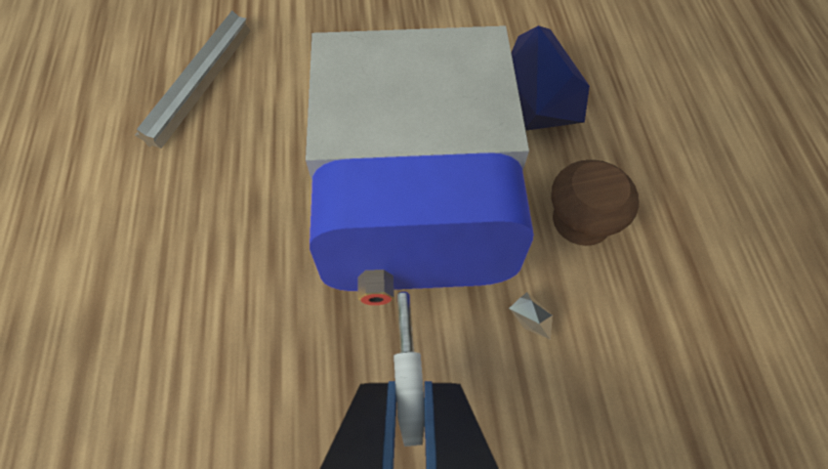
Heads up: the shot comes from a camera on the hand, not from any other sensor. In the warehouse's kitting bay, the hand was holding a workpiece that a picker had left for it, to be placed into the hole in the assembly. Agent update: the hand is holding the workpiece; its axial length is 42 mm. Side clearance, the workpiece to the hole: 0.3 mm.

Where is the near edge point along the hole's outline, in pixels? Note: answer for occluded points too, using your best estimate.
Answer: (375, 296)

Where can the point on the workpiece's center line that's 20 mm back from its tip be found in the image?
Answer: (407, 362)

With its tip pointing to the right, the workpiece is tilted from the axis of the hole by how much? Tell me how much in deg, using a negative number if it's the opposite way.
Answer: -2

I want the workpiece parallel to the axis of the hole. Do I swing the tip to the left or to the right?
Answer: Right

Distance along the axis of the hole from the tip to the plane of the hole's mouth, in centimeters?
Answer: 0.03 cm

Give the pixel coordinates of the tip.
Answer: (402, 293)

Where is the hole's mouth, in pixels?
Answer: (376, 299)

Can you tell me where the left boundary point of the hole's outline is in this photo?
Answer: (368, 300)

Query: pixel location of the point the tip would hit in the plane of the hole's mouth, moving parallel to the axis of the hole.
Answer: (402, 292)

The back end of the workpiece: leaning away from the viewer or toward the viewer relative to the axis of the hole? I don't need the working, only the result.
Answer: Away

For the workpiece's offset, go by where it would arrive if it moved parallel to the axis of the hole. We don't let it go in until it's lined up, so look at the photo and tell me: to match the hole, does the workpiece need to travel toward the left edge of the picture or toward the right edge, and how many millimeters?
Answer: Toward the left edge, 8.0 mm

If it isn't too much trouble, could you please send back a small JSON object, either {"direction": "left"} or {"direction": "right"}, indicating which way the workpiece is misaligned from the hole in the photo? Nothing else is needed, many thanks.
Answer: {"direction": "right"}

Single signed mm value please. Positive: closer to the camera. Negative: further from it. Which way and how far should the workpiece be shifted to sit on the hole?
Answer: -5.3

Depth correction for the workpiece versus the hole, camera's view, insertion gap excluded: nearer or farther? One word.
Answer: farther

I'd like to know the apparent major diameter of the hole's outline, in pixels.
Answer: 15

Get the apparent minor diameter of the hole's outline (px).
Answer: 6

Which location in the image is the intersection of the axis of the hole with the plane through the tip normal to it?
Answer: (376, 300)

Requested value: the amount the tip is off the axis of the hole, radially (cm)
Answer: 0.96
